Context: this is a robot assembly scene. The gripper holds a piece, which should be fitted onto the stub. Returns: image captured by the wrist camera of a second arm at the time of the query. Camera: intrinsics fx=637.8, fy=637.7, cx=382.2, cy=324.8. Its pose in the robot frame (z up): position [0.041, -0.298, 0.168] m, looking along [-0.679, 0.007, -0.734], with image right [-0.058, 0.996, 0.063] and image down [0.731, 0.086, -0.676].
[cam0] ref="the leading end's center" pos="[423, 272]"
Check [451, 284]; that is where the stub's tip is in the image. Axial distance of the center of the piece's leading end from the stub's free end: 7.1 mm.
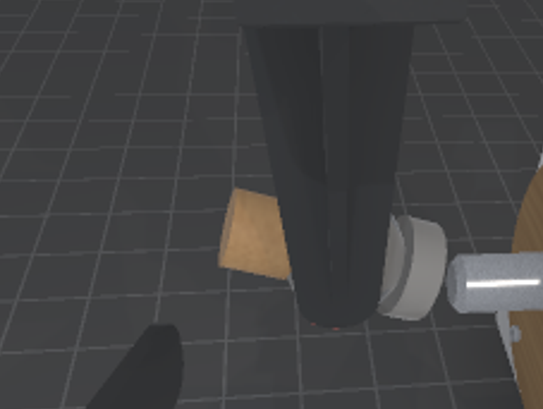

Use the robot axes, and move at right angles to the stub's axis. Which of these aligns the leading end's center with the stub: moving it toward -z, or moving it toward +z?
-z

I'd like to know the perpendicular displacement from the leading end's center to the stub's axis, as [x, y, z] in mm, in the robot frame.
[2.0, 0.4, -2.5]

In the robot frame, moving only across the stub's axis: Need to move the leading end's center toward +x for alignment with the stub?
Yes

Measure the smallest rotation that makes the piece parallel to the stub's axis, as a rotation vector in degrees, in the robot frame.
[18, 3, 0]

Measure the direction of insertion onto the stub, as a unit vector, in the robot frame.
[-0.18, 0.98, 0.00]

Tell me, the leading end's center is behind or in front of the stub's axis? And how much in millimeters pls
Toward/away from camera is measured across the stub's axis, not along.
Unclear from this view: somewhere between 10.0 mm in front and 1.0 mm behind. I'd look again from closer, or from another side.

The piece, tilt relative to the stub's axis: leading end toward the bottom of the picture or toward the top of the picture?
Down

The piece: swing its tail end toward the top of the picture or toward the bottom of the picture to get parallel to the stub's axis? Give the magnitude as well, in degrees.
13.6 deg down

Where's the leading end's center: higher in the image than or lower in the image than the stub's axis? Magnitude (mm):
3.2 mm higher

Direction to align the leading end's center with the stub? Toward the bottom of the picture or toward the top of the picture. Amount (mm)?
3.2 mm down

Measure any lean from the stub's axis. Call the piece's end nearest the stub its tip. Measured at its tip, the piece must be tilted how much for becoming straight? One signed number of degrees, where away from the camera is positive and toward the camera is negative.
-12.9°
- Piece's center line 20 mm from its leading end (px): [349, 255]
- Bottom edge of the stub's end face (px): [452, 305]
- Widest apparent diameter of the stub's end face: 42 px
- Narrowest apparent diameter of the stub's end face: 10 px
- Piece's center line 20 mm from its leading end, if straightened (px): [344, 275]
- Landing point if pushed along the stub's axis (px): [451, 271]
